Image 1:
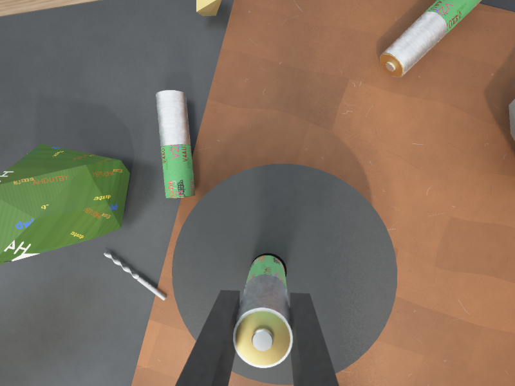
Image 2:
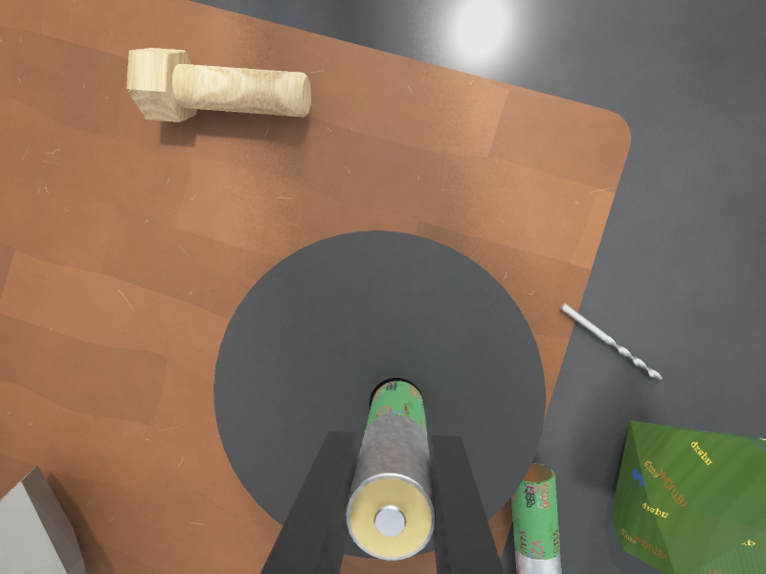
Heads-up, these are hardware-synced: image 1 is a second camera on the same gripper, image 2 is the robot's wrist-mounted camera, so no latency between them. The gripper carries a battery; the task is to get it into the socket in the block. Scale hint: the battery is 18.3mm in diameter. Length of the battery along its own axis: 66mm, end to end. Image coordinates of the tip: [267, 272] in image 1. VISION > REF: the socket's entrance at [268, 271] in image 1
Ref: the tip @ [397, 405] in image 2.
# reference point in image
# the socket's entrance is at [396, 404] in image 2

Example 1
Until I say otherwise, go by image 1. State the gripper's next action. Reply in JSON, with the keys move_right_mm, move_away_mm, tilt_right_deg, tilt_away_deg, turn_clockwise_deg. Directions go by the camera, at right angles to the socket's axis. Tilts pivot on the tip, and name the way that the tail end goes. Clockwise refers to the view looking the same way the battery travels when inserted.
{"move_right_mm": 0.5, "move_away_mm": -0.1, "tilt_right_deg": 0, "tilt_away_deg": 1, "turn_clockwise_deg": 0}
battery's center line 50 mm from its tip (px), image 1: [264, 315]
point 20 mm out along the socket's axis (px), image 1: [267, 285]
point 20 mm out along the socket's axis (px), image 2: [394, 425]
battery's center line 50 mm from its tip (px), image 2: [392, 479]
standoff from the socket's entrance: 1.4 mm
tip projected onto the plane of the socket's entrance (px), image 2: [397, 404]
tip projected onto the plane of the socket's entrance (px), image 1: [267, 271]
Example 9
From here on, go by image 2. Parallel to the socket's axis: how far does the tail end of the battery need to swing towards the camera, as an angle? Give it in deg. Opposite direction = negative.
1
